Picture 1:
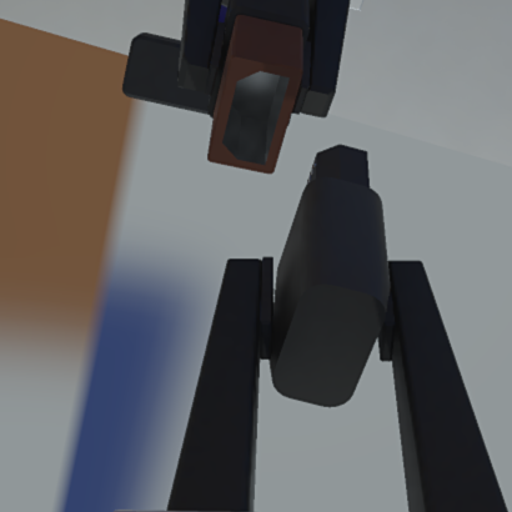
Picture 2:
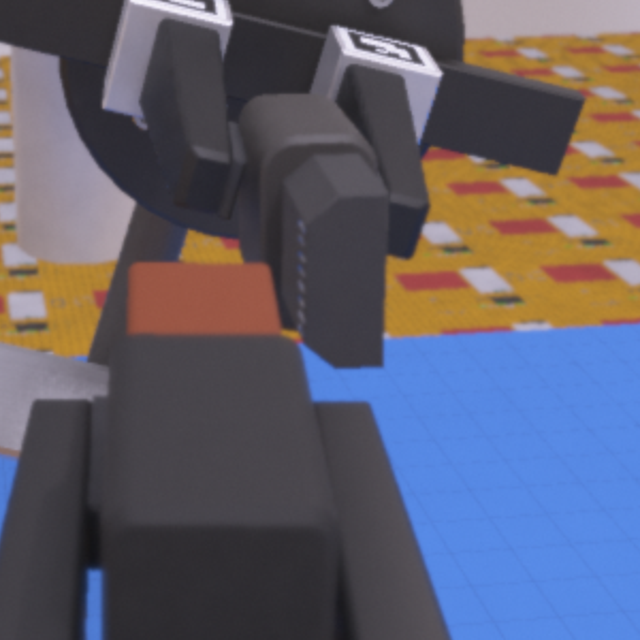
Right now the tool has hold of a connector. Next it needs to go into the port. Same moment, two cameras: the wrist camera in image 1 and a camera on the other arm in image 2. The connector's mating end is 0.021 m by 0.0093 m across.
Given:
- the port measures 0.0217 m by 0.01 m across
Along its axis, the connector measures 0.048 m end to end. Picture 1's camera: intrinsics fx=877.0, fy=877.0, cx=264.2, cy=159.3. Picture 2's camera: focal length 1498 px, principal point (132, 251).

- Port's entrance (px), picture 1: (253, 117)
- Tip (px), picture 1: (328, 189)
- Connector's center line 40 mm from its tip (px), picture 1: (327, 316)
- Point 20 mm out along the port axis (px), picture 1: (248, 173)
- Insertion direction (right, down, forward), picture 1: [0.03, -0.56, 0.83]
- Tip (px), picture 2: (345, 284)
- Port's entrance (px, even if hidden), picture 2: (196, 374)
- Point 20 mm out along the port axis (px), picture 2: (191, 296)
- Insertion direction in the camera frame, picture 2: [-0.01, 0.39, -0.92]
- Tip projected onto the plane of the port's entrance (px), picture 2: (359, 331)
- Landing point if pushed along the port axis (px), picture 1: (327, 155)
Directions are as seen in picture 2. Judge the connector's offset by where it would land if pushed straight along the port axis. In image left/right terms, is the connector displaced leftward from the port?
No
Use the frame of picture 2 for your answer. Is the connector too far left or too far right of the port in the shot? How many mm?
Right, 17.8 mm
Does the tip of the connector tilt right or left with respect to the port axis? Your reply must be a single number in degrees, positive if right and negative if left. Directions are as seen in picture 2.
4
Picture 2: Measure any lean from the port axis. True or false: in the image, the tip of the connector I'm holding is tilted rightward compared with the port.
True
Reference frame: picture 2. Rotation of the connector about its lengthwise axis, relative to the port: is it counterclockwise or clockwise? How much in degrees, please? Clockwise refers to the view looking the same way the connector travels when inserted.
Clockwise, 1 degree
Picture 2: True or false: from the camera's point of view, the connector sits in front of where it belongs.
True
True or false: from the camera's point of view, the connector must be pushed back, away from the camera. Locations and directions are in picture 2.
True
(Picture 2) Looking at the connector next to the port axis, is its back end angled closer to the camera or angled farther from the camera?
Farther
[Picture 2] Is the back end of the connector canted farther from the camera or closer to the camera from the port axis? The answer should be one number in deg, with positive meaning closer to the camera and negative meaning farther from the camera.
-4
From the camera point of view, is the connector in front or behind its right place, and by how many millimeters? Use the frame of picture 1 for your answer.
Behind, 9.1 mm
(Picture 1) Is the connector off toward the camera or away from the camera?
away from the camera
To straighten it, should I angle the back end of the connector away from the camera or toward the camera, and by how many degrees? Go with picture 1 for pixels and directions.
Away from the camera, 6 degrees
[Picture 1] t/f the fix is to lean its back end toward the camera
false
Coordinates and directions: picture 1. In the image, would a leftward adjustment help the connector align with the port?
Yes
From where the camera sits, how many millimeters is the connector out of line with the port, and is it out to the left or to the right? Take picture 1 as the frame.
15.4 mm, to the right
